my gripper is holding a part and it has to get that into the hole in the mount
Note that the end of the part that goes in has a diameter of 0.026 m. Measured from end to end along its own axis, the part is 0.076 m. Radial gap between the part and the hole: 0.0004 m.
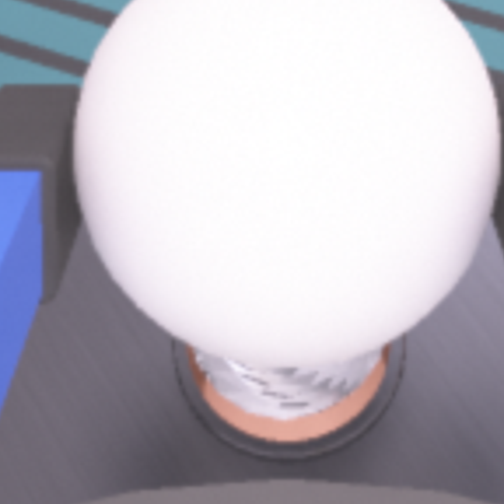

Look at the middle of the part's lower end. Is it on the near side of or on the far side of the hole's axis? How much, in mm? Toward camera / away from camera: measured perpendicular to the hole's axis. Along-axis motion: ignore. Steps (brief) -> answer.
Lower end at [286, 321], hole at [288, 336]
Gap along the axis ≈ 4.8 mm
Pushed straight in, it lands at [288, 333]
Its miss has a component of 2.9 px to the far side
Scale that way ≈ 7.5 px/mm
Offset = 2.9 / 7.5 = 0.4 mm
Answer: Far side, 0.4 mm
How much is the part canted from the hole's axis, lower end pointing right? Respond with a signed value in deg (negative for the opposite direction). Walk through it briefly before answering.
Lower end at [286, 321]
50 mm back along its center line: [286, 161]
If it were straight, that would be at [264, 165]
The difference has a component of 23.1 px right
At about 9.53 px/mm, that's 23.1 / 9.53 = 2.4 mm
Its top leans asin(2.4 / 50) = 3° that way, so its lower end points left
Answer: -3
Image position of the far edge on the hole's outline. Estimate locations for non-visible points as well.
[274, 240]
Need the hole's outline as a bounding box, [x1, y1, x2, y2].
[187, 239, 390, 440]
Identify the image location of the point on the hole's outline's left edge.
[187, 352]
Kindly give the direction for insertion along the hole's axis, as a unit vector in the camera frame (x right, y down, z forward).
[0.05, 0.56, 0.83]
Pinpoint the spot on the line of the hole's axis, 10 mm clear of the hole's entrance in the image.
[284, 311]
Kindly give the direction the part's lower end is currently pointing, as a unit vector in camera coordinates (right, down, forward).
[0.00, 0.56, 0.83]
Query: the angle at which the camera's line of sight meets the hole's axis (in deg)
18°
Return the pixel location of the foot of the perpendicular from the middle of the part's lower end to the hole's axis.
[286, 324]
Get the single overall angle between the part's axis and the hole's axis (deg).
3°
